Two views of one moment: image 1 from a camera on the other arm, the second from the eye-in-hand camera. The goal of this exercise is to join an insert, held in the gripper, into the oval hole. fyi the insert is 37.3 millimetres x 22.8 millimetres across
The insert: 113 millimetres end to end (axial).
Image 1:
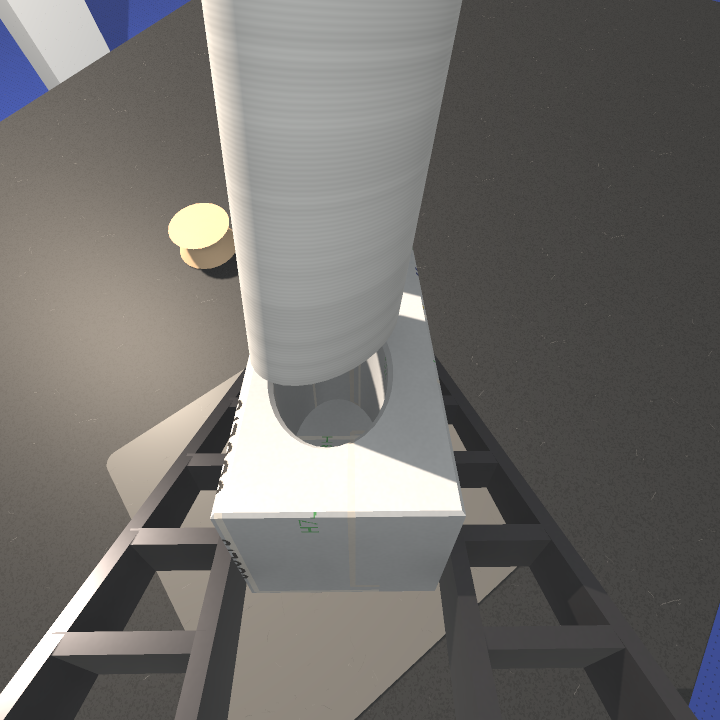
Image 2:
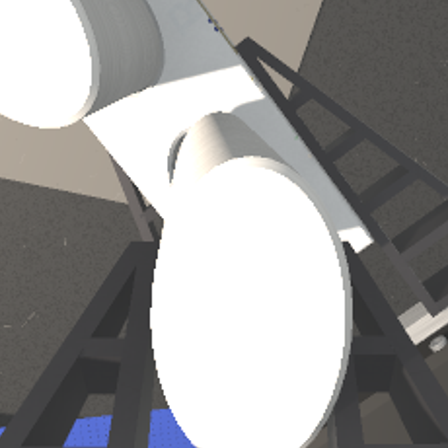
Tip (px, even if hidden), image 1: (329, 329)

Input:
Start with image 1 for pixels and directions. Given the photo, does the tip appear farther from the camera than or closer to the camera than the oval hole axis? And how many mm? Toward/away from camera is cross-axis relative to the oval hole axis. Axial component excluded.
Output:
Farther, 3.6 mm
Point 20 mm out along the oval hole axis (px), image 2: (228, 211)
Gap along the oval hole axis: 6.9 mm
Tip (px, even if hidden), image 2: (221, 188)

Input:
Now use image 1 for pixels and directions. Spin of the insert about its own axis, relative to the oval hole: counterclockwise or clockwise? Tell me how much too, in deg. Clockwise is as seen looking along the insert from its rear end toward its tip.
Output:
Clockwise, 37°

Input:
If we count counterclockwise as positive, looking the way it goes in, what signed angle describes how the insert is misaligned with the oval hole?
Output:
-37°
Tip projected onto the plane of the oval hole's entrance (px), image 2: (222, 183)
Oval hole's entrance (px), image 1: (330, 366)
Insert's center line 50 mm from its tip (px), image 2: (229, 225)
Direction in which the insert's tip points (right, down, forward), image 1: [-0.09, 0.69, 0.72]
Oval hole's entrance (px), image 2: (231, 195)

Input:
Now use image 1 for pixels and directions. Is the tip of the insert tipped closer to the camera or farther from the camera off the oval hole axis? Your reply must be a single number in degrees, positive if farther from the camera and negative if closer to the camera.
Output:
1
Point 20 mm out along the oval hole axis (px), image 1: (325, 285)
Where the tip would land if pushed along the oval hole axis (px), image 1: (331, 353)

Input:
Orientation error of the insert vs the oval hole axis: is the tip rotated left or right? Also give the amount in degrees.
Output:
Left, 5°

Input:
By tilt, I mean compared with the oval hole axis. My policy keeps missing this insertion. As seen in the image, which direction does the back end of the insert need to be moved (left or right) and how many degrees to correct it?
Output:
Left, 5 degrees

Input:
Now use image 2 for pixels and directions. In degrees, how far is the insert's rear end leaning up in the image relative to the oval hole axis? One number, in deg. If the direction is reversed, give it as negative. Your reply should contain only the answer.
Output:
3
